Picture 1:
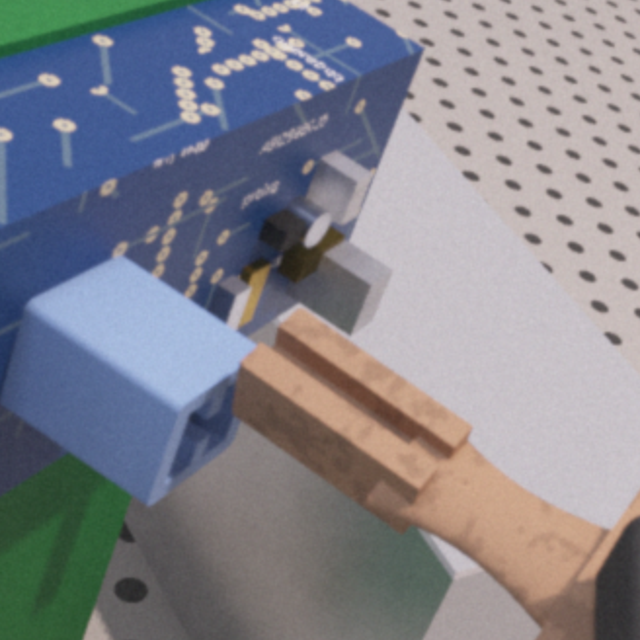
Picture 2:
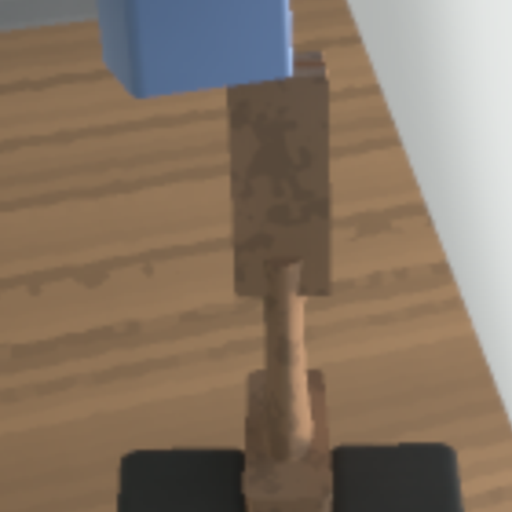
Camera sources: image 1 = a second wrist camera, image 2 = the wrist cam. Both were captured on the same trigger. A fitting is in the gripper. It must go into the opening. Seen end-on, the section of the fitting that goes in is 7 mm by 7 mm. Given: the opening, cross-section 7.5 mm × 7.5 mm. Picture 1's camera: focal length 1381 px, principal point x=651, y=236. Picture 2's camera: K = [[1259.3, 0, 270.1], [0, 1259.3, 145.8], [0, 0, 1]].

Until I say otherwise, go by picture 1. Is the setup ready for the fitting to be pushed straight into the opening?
Not yet. Twist the fitting 18° clockwise, as seen from its tail end. Shift the fitting 7 mm toward the bottom of the picture and 3 mm to the far side. Then slide it straight in.
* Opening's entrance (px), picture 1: x=208, y=427
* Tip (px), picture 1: x=264, y=359
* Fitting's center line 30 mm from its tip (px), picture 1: x=586, y=584
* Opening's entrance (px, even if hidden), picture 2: x=194, y=67
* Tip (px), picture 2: x=277, y=64
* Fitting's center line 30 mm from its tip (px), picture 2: x=287, y=435
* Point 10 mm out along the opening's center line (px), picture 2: x=205, y=205
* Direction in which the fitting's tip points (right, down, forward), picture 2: [-0.03, -0.95, -0.32]
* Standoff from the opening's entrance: 1 mm
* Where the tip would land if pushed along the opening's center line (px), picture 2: x=276, y=46
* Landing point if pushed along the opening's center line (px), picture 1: x=251, y=350
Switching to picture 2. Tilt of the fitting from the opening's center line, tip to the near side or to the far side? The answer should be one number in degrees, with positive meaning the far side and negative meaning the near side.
+1
